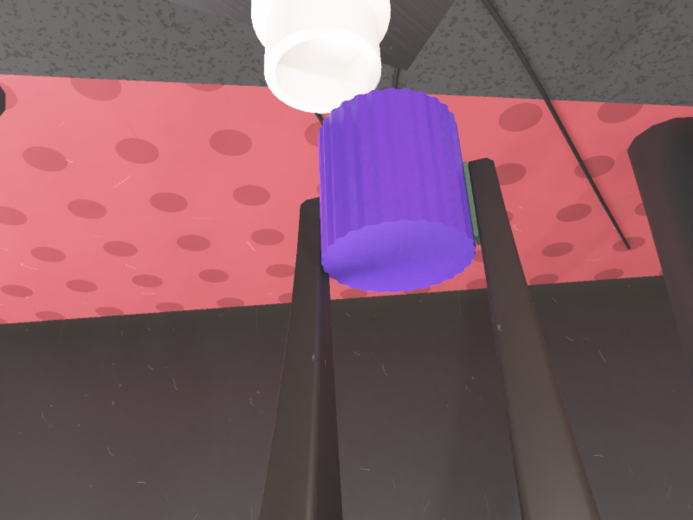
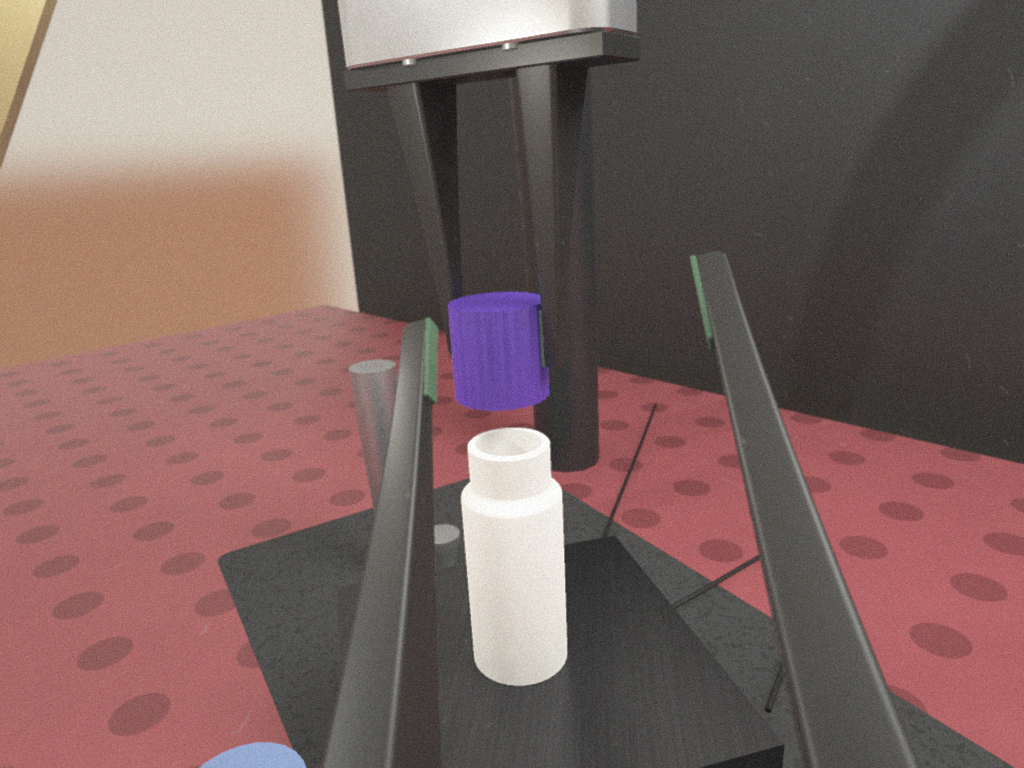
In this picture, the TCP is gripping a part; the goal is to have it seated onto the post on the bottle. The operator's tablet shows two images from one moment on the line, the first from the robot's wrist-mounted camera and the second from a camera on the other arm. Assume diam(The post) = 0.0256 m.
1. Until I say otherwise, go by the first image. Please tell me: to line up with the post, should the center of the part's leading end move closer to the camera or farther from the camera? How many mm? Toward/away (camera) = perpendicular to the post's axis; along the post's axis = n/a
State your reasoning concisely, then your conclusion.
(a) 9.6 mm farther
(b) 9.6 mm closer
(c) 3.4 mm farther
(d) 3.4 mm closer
The first image: leading end at [387, 136], post at [323, 75]
The second image: leading end at [502, 394], post at [508, 442]
Let g be the gap along the axis, d the offset away from the first image's camera, and s the offset to the right in the first image
s ≈ 13.3 mm
In the first image it looks 13.5 mm out along the axis: 0.72 g + 0.69 d - 0.04 s = 13.5
In the second image it looks -1.1 mm across the axis (right is positive): 0.77 d - 0.64 s = -1.1
Solving: g = 10.3 mm, d = 9.6 mm
Answer: b
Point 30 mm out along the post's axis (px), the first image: [327, 189]
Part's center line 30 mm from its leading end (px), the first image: [398, 254]
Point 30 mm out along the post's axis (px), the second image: [503, 349]
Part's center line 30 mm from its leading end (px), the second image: [497, 304]
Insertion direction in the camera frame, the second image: [0.06, 0.95, 0.30]
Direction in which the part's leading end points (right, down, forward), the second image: [0.06, 0.95, 0.30]
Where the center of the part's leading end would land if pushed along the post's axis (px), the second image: [504, 423]
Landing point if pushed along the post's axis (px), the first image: [384, 101]
